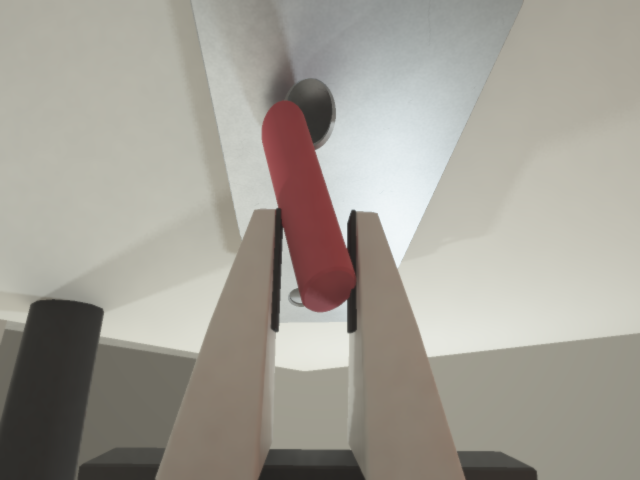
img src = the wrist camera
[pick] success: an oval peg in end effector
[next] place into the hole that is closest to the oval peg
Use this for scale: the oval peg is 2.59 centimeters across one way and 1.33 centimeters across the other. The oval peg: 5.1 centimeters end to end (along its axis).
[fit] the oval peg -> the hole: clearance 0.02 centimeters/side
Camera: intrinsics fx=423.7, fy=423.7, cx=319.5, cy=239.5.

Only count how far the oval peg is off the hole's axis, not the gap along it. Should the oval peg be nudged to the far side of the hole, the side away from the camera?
No

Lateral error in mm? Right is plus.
-7.2 mm

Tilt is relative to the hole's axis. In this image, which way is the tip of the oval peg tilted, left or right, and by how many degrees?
Left, 13 degrees

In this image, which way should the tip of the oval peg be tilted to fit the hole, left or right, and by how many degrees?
Right, 13 degrees

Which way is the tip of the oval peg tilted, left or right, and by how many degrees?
Left, 13 degrees
